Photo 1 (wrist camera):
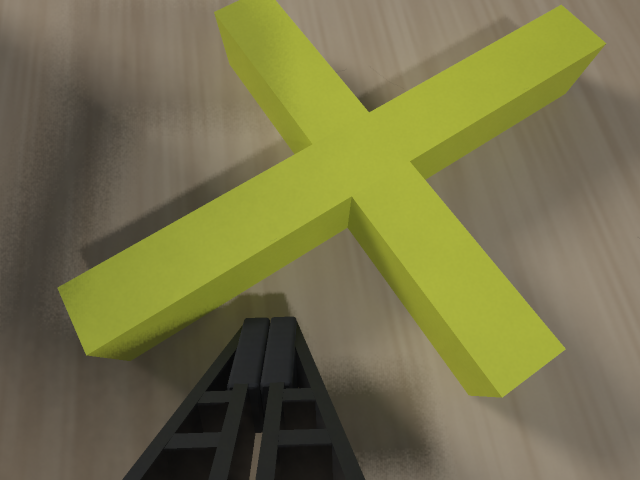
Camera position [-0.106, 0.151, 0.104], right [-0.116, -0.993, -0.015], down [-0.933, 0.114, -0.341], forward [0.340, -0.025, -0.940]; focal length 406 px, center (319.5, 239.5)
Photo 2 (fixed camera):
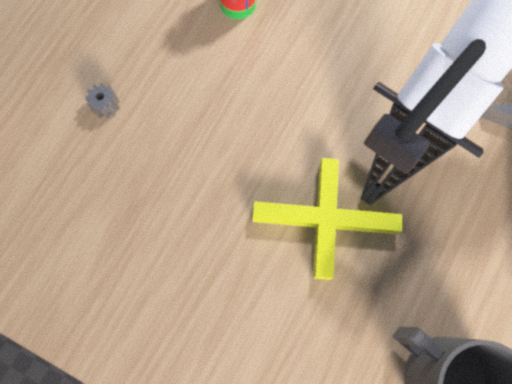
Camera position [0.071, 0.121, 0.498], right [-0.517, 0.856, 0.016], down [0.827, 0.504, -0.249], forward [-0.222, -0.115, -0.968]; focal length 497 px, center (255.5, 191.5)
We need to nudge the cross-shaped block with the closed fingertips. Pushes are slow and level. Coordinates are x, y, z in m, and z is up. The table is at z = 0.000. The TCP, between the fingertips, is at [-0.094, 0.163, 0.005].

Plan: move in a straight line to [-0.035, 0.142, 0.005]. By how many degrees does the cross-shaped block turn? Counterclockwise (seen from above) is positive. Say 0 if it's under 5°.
-22
